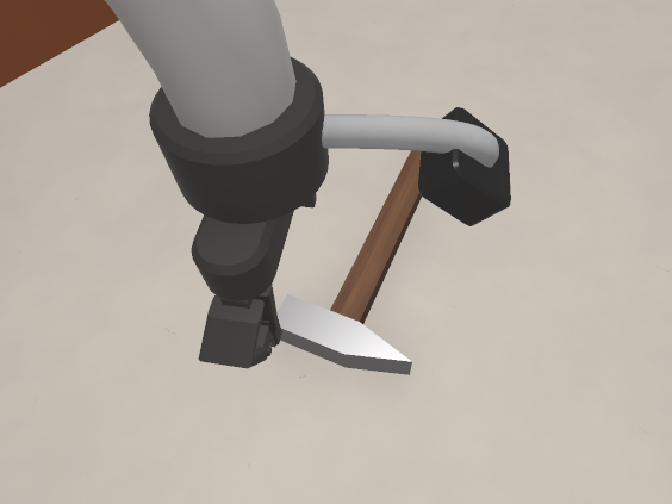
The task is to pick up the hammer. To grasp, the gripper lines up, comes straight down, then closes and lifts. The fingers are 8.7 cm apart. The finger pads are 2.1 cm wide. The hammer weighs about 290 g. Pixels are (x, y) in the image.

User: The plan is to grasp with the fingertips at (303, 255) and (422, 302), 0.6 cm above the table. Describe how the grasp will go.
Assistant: It's held firmly, and lifts cleanly.
